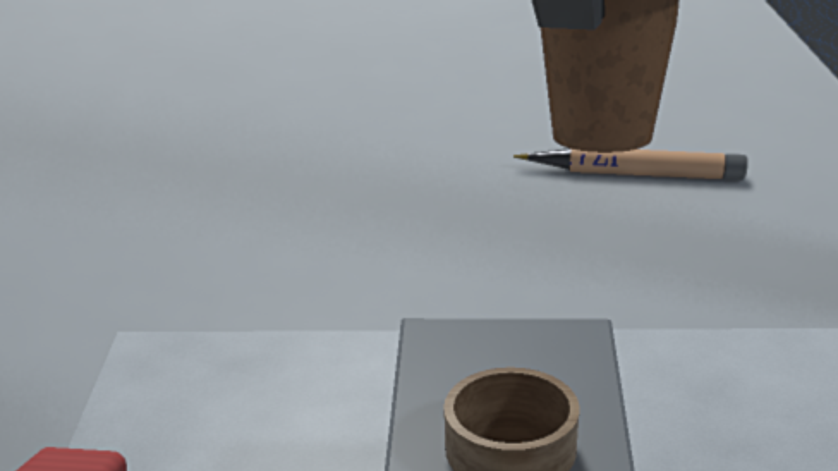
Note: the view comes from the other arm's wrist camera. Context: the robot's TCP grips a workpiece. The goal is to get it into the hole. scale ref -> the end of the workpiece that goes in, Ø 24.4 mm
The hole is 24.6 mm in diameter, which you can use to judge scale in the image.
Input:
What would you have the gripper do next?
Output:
Tilt the workpiece's top 8° toward the viewer, pivoting on its tip. Move the workpiece 15.3 mm to the left and 15.0 mm toward the viewer. Then push it straight in.
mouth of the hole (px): (511,406)
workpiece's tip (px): (602,138)
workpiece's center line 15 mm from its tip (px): (606,53)
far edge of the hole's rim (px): (514,372)
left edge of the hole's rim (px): (453,403)
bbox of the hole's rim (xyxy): [453, 372, 569, 443]
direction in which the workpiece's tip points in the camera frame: [0.00, 0.83, 0.55]
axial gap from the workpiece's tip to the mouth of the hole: 52.6 mm
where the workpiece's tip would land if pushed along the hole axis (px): (584,368)
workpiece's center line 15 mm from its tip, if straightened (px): (608,57)
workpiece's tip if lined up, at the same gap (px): (516,170)
